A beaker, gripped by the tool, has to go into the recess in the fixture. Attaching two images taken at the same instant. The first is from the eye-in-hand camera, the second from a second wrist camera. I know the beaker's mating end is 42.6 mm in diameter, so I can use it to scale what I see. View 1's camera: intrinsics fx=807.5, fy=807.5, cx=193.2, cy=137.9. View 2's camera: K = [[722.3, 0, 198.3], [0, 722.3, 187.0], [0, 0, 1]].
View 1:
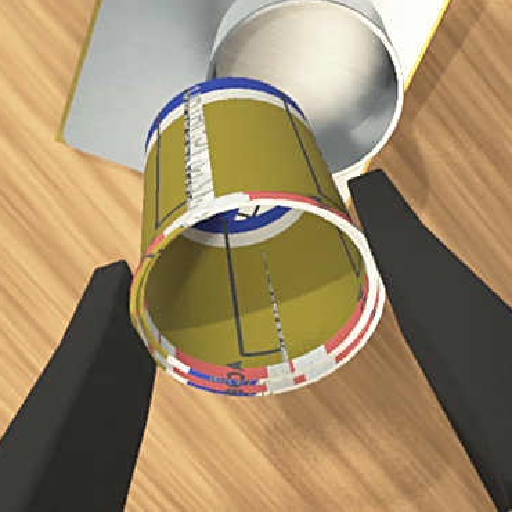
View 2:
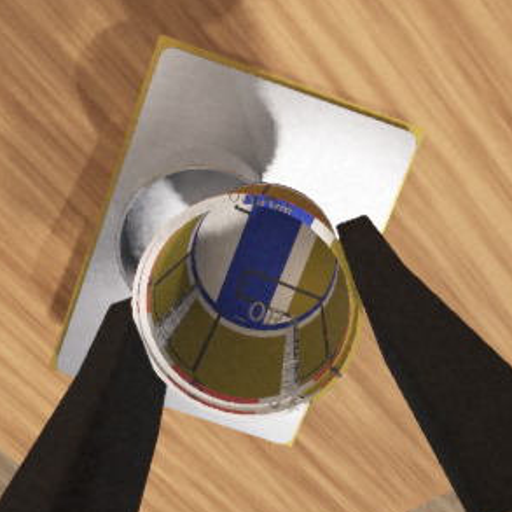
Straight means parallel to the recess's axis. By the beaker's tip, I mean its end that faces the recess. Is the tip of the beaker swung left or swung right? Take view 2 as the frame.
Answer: It's swung right.
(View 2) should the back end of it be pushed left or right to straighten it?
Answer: right
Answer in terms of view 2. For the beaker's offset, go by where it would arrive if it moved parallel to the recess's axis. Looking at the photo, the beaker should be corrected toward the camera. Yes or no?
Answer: No
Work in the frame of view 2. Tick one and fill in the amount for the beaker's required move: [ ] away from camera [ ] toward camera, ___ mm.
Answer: Away from camera, 3.6 mm
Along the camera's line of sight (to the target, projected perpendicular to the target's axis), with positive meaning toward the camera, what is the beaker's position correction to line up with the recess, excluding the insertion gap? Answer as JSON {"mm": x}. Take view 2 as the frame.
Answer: {"mm": -3.6}
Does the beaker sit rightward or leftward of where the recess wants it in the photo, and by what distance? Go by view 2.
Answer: Rightward, 19.6 mm
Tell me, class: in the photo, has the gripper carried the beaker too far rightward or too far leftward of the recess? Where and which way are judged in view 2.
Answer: It has carried it too far rightward.
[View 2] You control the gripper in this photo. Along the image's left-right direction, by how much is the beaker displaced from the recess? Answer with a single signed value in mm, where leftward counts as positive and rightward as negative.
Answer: -19.6 mm
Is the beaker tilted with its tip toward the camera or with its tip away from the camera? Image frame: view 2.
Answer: It's tilted 7° with its tip away from the camera.
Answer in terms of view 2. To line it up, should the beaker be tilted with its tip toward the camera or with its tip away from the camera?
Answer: Tilt it 7° with its tip toward the camera.
